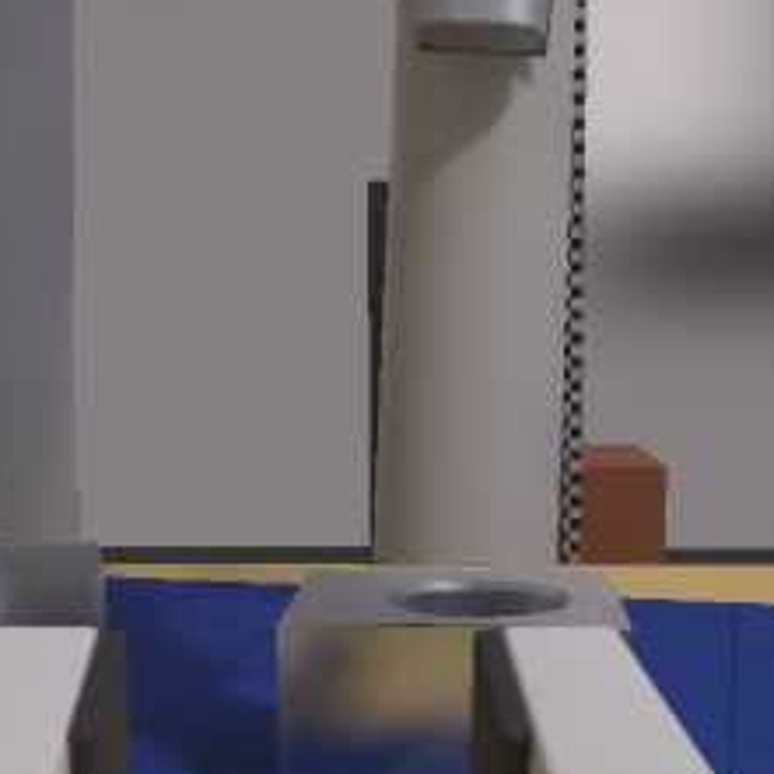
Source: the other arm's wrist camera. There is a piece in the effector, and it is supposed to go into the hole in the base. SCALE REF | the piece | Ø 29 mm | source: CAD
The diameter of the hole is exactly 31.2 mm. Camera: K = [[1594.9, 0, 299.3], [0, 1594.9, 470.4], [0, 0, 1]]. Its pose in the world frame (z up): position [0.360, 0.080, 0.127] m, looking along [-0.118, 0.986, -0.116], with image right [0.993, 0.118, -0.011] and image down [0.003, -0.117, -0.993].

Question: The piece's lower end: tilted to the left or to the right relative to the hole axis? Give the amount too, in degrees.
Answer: left, 2 degrees
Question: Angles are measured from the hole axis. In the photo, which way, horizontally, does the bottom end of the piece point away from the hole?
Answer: Left
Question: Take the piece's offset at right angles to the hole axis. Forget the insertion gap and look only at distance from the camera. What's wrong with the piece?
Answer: Too close to the camera.
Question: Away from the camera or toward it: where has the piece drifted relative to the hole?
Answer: Toward it
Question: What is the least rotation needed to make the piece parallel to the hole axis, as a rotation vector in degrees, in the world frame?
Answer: [11, -2, 0]
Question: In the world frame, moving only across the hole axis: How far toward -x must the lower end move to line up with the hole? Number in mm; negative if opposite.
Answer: -2
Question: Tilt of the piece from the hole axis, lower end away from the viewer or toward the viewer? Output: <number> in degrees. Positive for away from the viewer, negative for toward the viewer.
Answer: -11
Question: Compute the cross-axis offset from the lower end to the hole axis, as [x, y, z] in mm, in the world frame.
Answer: [1.8, 33.5, 0.0]
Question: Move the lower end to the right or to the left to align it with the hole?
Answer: right
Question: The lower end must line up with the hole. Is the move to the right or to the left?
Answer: right
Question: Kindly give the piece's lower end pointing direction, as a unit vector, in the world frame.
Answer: [-0.03, -0.19, -0.98]
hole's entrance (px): (476, 597)
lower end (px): (463, 565)
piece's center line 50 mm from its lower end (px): (475, 255)
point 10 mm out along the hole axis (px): (476, 543)
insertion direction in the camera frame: [0.01, 0.99, 0.12]
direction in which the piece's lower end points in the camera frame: [-0.05, 1.00, -0.07]
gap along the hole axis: 12 mm
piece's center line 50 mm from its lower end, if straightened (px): (464, 248)
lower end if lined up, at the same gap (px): (476, 533)
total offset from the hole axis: 34 mm
